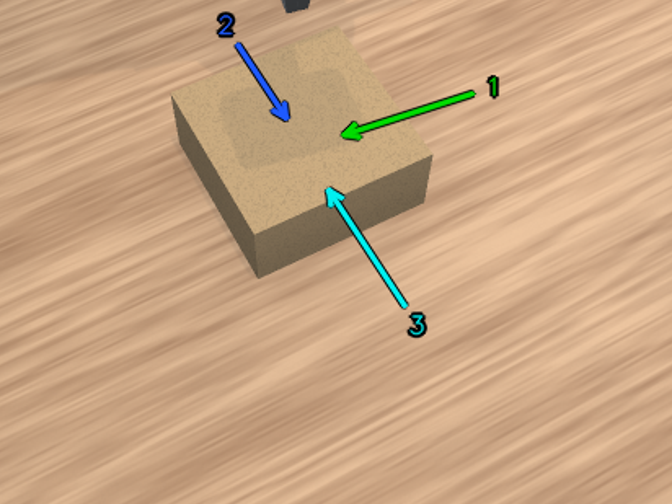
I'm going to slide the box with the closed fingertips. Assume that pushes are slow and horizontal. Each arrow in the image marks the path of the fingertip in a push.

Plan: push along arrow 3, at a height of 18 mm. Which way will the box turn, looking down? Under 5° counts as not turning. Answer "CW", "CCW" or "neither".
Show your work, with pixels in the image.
The push goes from (404, 305) to (329, 190).
In the image, it goes mostly up.
The center of mass is at (298, 148).
The push's line passes through the center of mass.
Pushing up, through the center of mass, slides it with almost no turn.
Answer: neither
